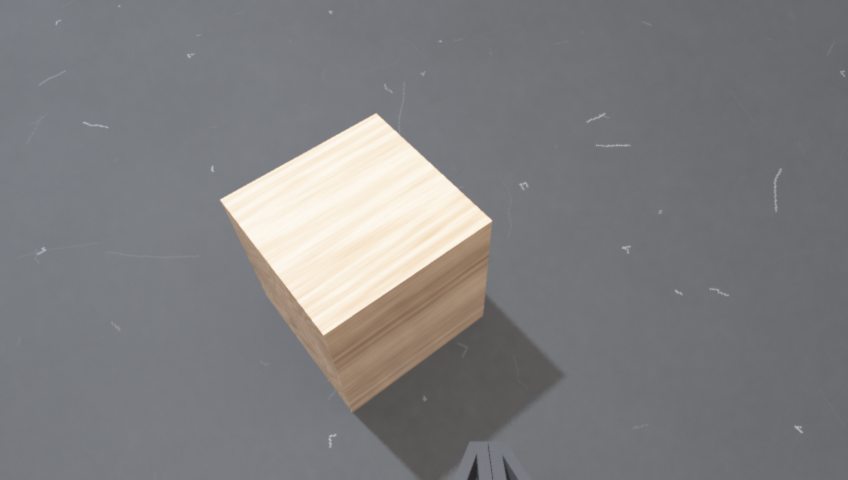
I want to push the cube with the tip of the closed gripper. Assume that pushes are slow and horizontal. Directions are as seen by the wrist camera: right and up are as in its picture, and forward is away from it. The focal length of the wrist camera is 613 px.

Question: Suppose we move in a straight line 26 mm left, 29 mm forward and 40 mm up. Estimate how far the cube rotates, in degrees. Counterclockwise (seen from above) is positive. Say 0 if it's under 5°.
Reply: 0

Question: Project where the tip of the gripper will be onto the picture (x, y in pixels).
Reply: (391, 284)
